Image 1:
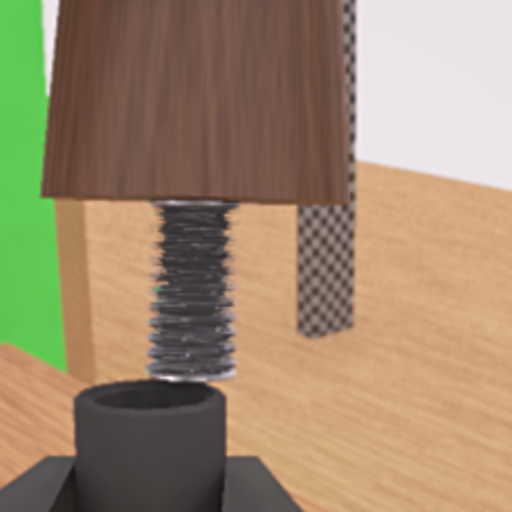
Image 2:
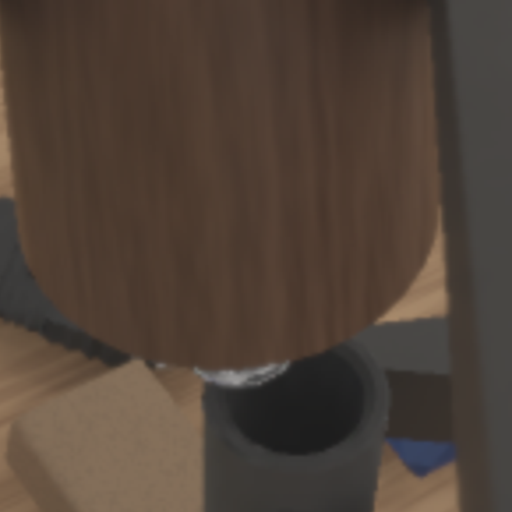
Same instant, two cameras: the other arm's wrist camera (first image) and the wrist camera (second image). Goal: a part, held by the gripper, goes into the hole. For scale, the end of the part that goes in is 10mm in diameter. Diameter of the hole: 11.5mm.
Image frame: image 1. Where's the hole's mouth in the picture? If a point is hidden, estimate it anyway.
(149, 393)
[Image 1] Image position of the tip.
(191, 376)
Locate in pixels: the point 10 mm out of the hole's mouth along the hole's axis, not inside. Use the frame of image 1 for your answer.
(147, 294)
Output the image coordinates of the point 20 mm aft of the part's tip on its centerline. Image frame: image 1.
(195, 184)
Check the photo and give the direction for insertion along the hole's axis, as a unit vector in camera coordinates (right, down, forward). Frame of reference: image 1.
[0.00, 0.98, 0.22]
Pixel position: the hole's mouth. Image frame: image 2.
(296, 391)
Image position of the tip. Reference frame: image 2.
(239, 343)
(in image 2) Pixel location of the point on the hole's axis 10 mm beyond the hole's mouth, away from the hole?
(301, 323)
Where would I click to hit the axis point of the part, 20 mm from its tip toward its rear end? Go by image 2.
(226, 186)
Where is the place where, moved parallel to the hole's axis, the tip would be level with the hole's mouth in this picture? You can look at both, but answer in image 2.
(239, 348)
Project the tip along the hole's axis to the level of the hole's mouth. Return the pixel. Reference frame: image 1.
(191, 383)
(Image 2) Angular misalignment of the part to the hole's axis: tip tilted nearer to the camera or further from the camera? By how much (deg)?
2 degrees nearer
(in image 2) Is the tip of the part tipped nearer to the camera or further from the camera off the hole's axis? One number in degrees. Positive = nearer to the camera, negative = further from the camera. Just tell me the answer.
2
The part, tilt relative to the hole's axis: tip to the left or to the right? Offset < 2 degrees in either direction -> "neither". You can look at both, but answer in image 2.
Right
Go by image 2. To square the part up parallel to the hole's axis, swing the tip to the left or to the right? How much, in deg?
4 degrees left
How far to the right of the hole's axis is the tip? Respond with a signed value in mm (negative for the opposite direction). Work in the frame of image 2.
-4.9
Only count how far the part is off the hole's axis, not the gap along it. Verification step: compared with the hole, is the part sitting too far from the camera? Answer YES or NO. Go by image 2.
YES
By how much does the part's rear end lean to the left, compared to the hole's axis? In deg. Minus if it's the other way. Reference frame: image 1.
-2
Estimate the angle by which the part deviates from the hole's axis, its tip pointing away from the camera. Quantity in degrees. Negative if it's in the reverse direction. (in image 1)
-3
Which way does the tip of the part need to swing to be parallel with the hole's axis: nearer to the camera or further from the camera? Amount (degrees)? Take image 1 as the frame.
3 degrees further
